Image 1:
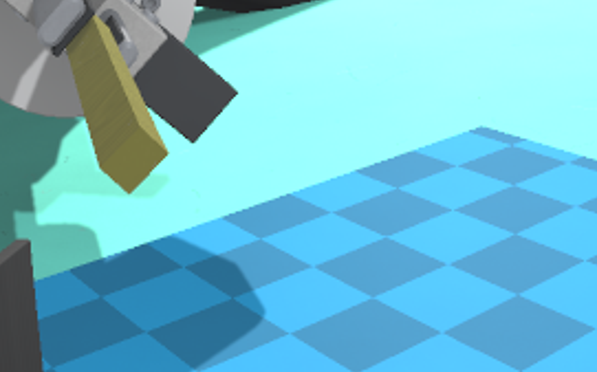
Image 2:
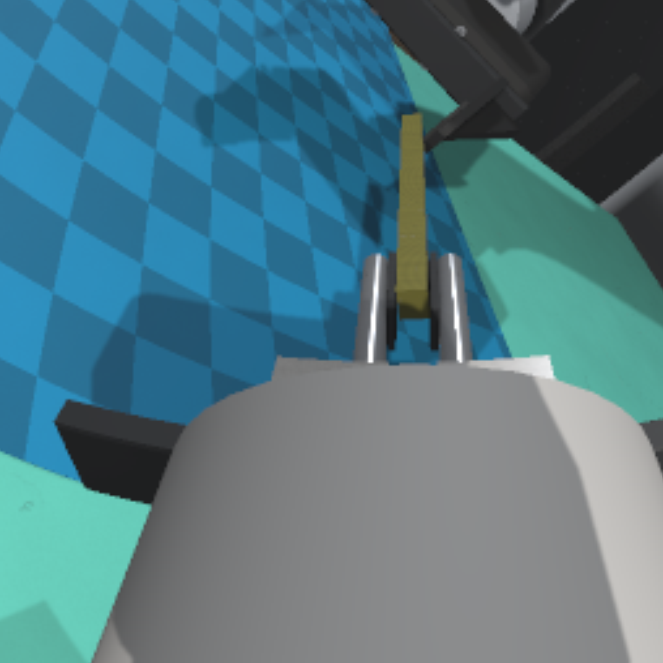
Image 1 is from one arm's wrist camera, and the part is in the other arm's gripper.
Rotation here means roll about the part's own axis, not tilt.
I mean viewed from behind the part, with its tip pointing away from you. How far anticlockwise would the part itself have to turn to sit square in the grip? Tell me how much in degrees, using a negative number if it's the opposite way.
-4.1
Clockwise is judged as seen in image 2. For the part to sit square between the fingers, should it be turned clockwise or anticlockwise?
clockwise
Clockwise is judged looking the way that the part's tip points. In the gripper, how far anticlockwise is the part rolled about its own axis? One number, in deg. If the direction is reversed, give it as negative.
+4.1
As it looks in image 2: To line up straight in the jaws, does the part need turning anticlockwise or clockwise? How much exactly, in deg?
clockwise, 4.1 degrees
